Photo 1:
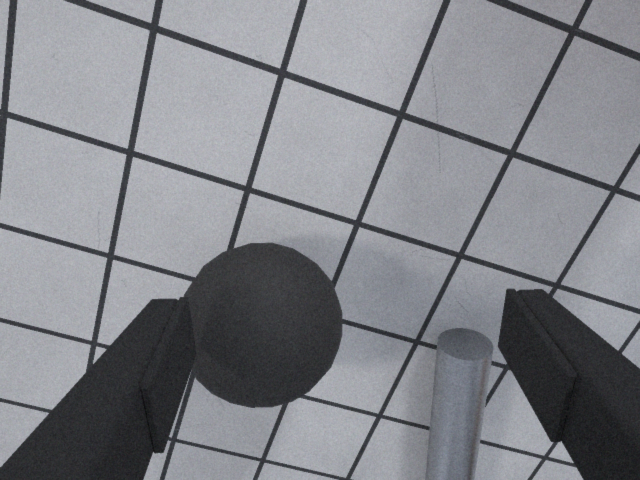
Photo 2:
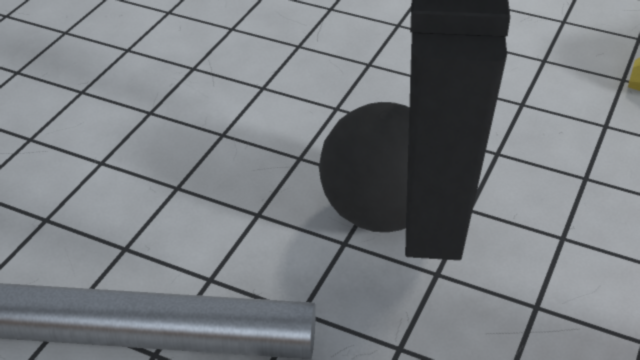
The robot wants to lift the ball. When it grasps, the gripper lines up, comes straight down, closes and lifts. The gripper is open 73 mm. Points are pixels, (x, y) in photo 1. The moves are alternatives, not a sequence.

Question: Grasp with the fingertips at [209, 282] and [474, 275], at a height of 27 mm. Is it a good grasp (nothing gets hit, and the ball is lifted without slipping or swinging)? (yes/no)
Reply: no

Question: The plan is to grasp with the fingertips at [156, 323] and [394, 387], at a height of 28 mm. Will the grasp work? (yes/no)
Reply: yes

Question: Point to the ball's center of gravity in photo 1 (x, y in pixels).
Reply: [261, 323]
